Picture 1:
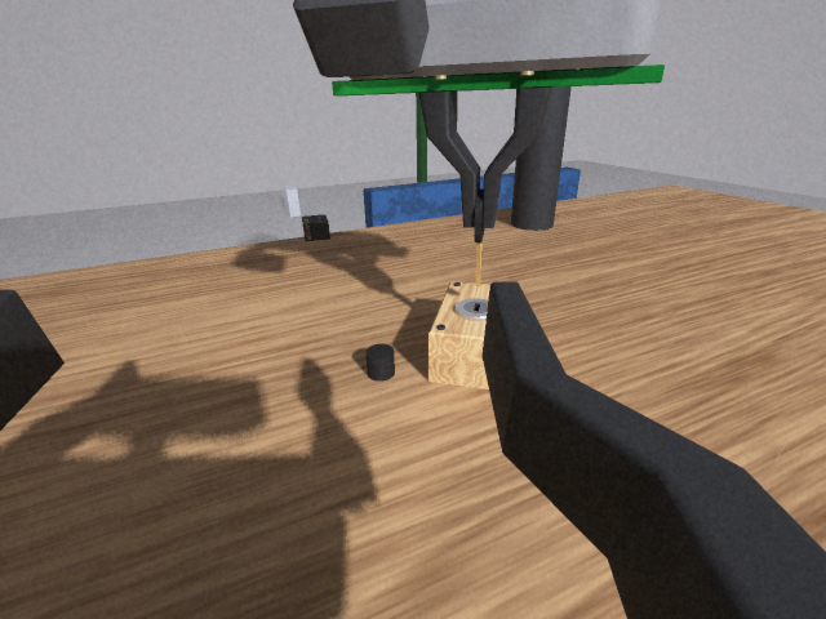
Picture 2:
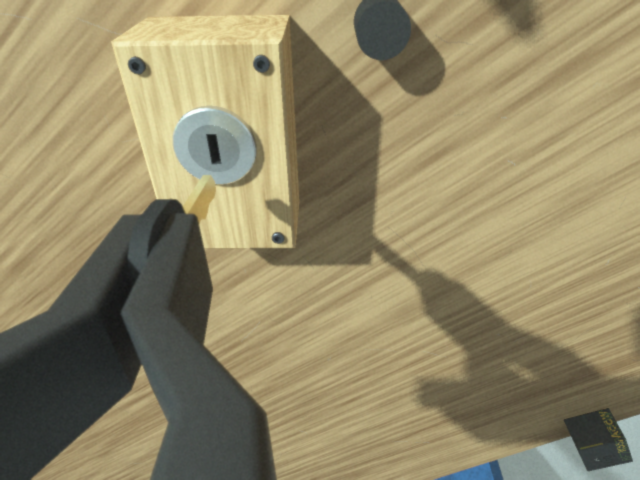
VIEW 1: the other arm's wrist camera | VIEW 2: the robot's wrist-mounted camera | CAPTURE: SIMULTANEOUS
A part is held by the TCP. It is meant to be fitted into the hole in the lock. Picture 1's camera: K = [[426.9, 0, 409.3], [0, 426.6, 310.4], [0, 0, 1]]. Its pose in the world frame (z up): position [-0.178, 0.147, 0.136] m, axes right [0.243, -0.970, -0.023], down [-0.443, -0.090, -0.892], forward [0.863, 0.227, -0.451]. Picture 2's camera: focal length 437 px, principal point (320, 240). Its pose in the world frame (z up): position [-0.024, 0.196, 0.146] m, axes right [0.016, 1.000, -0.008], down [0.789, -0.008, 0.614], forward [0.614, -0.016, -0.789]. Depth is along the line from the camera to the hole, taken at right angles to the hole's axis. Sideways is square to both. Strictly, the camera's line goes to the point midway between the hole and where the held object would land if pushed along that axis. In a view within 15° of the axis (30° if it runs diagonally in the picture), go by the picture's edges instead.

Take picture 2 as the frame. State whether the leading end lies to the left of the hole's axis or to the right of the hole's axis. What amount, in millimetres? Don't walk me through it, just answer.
right, 3 mm

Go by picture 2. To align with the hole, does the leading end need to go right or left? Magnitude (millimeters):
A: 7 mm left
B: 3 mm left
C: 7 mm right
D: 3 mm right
B

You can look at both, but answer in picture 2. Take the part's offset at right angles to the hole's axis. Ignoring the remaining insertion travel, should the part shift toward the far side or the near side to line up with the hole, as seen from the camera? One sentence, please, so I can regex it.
It should shift toward the near side.

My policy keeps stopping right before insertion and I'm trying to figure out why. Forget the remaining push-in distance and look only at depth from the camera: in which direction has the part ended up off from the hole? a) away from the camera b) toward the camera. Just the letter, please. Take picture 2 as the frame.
a

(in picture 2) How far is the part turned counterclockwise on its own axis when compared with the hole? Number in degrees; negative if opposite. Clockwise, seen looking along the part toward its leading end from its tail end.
0

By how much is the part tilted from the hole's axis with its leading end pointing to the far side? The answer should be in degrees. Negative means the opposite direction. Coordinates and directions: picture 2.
+7

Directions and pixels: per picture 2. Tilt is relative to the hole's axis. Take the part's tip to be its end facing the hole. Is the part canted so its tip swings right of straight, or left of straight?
Right

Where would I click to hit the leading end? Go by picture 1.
(478, 285)

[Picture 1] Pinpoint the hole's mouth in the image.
(476, 307)

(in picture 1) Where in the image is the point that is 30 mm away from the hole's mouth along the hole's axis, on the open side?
(479, 254)

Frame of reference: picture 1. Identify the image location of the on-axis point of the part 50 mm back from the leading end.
(481, 196)

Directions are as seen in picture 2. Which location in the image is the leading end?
(211, 185)

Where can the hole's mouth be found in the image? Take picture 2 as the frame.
(213, 149)

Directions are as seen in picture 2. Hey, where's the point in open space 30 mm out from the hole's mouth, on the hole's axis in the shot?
(187, 208)

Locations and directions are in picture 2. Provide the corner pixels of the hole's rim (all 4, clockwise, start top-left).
(205, 133), (216, 133), (221, 164), (211, 164)

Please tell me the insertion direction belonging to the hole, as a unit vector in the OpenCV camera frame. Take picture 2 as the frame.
[0.01, -0.61, 0.79]

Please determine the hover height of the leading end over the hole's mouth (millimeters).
10 mm

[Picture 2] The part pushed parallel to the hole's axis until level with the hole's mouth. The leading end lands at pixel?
(218, 167)

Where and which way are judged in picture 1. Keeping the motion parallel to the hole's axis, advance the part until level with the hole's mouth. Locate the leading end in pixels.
(477, 302)

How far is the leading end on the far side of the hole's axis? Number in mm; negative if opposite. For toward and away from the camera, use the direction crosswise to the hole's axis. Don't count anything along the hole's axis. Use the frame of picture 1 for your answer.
+6

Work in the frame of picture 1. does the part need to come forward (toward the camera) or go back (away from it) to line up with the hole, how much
forward, 6 mm
